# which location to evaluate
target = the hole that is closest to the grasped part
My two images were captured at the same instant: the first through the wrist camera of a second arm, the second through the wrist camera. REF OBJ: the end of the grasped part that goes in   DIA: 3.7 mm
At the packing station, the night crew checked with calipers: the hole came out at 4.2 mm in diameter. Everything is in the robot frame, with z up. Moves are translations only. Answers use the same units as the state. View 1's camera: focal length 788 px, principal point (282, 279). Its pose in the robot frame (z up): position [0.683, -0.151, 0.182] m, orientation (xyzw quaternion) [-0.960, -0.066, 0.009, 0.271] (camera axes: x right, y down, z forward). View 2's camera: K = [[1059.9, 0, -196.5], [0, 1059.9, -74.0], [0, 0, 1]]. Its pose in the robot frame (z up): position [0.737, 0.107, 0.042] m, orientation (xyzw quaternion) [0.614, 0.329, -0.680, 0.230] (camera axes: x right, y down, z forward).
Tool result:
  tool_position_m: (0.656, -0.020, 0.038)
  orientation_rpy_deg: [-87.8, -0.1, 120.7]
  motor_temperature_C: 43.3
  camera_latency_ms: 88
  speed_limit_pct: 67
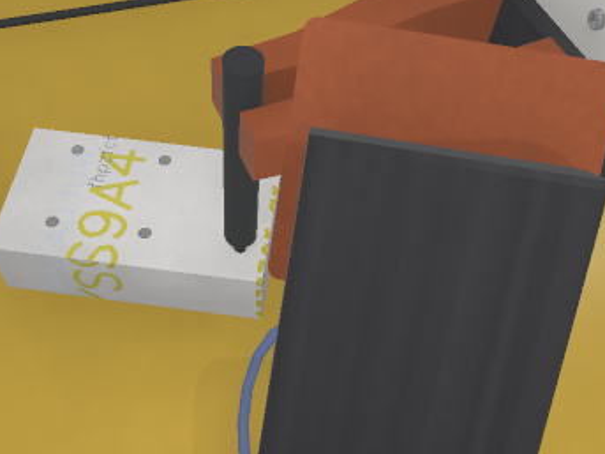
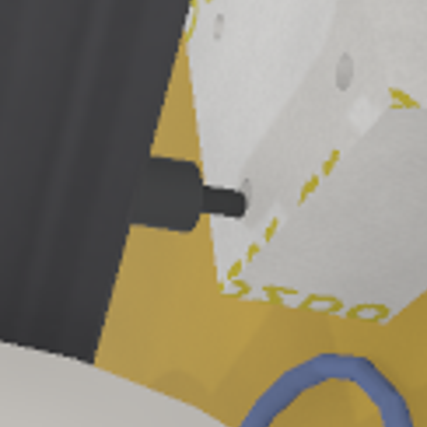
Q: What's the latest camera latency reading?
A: 88 ms
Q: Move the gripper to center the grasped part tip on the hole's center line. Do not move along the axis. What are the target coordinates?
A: (0.655, -0.019, 0.038)
